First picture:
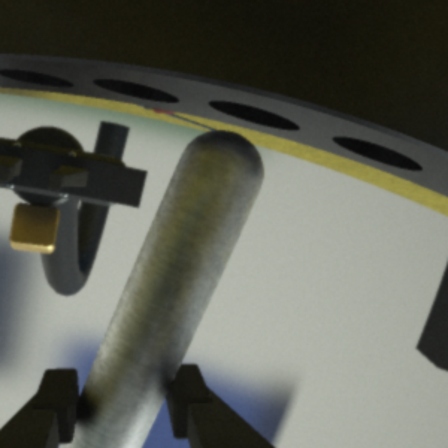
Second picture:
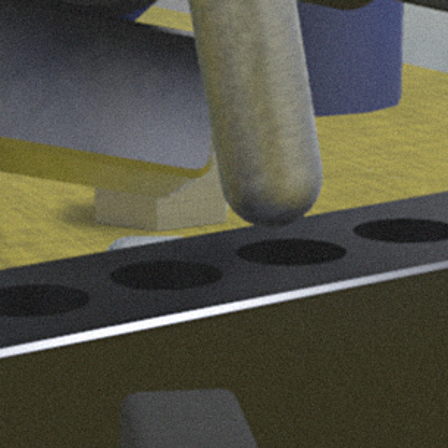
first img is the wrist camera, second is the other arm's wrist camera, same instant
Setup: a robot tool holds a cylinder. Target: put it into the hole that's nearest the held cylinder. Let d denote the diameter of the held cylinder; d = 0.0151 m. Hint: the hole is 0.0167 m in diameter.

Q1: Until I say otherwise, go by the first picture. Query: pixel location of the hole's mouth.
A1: (254, 115)
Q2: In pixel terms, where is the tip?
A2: (237, 135)
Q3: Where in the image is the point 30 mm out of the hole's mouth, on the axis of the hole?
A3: (210, 273)
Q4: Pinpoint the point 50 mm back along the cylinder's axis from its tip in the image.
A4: (127, 383)
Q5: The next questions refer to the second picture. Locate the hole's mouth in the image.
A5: (290, 251)
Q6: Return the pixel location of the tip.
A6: (279, 225)
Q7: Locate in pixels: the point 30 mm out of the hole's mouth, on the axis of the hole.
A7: (294, 50)
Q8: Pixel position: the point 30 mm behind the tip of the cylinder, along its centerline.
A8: (245, 24)
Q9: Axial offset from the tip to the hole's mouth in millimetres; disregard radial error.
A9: 4.3 mm
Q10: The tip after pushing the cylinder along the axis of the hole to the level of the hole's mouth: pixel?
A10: (279, 253)
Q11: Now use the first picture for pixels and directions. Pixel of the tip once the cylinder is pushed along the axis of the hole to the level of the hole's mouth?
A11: (243, 112)
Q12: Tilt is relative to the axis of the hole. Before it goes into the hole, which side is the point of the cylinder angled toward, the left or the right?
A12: It's angled toward the right.
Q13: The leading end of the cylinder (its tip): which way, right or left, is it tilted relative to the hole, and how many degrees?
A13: Right, 8.4°
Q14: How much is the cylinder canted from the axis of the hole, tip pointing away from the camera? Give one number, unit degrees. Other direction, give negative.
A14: 5.6
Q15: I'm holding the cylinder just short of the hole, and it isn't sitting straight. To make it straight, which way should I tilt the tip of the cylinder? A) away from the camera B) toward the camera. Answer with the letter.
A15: B
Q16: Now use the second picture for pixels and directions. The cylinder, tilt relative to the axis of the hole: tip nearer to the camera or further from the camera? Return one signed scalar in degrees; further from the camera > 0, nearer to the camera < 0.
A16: -0.9
